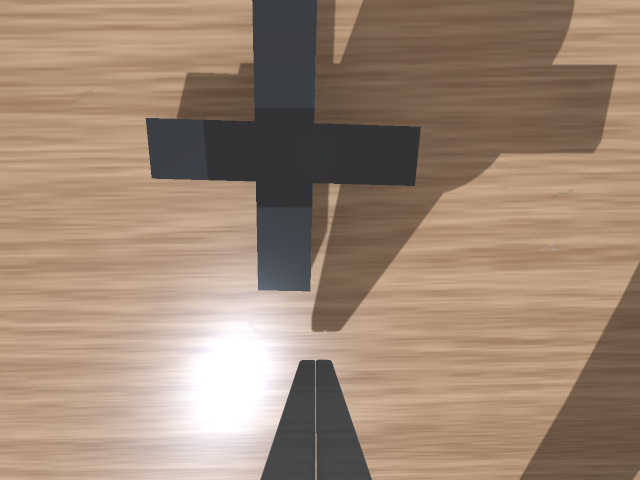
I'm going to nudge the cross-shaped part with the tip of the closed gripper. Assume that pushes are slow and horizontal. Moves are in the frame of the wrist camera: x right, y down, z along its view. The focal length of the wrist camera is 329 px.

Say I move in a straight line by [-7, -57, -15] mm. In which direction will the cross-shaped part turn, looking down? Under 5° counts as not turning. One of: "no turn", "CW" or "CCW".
no turn

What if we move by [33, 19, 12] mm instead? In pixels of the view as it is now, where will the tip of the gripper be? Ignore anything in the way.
[396, 400]
